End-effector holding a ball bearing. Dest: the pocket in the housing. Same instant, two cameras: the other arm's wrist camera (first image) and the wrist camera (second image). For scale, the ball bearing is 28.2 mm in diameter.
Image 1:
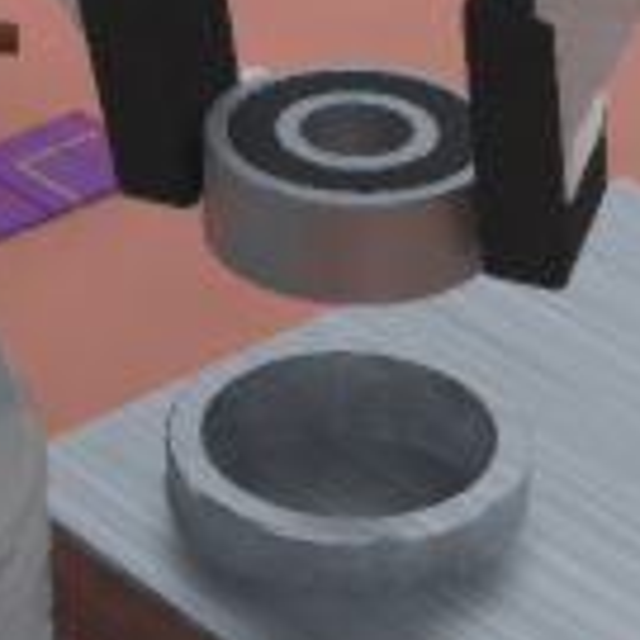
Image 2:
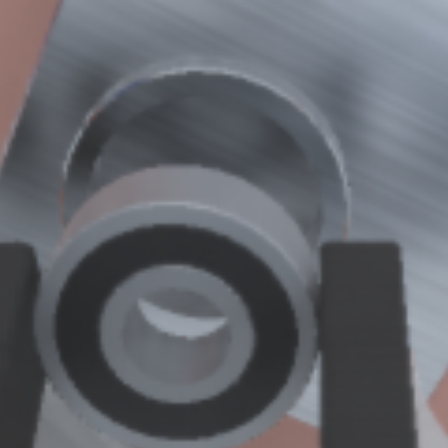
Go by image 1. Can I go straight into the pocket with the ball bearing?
Yes. It's lined up and straight, so slide it straight in.
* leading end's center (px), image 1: (353, 227)
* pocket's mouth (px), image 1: (349, 431)
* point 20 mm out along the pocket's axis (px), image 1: (356, 255)
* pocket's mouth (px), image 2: (205, 213)
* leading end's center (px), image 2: (185, 292)
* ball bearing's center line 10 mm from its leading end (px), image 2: (176, 335)
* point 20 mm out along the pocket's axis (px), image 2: (192, 280)
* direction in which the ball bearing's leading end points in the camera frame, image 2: [0.00, -0.49, 0.87]
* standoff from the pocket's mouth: 23.0 mm
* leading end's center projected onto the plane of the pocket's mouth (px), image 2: (201, 213)
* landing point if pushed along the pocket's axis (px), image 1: (345, 430)
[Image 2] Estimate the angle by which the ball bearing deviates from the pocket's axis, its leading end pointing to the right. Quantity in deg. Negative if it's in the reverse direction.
0
